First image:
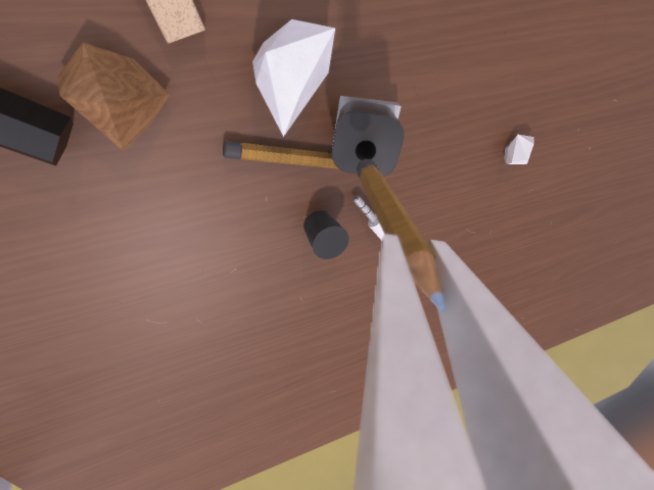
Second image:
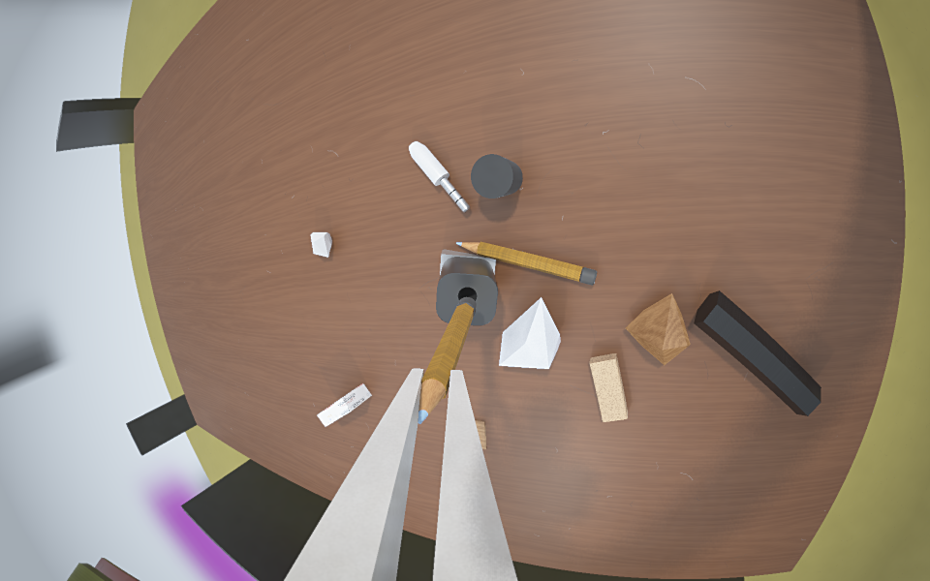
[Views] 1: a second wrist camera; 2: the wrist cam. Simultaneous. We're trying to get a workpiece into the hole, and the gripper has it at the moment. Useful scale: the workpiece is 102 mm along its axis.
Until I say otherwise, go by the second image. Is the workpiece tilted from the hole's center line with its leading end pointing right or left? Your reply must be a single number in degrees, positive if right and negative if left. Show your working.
Leading end at [467, 305]
50 mm back along its center line: [451, 346]
If it were straight, that would be at [468, 346]
The difference has a component of 17.1 px left
At about 2.36 px/mm, that's 17.1 / 2.36 = 7.2 mm
Its back end leans asin(7.2 / 50) = 8° that way, so its leading end points right
Answer: 8
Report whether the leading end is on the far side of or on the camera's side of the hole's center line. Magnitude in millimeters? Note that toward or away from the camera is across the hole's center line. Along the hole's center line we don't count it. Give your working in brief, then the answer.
The second image: leading end at [467, 305], hole at [467, 296]
The first image: leading end at [366, 168], hole at [365, 150]
Let g be the gap along the axis, d the offset away from the second image's camera, and s the offset to the right in the second image
s ≈ 0.1 mm
In the second image it looks 5.0 mm out along the axis: 0.33 g + 0.94 d = 5.0
In the first image it looks 8.5 mm out along the axis: 0.25 g - 0.94 d - 0.22 s = 8.5
Solving: g = 23.3 mm, d = -2.9 mm
Answer: 2.9 mm to the camera's side
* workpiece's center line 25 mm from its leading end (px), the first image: [376, 187]
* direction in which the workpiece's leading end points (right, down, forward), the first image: [-0.07, -0.52, 0.85]
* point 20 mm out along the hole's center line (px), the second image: [467, 307]
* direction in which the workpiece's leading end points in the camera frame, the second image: [0.15, -0.31, 0.94]
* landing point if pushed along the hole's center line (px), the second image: [467, 291]
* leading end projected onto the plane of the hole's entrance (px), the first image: [364, 155]
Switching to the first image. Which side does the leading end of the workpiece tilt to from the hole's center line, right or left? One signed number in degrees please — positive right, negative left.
-8
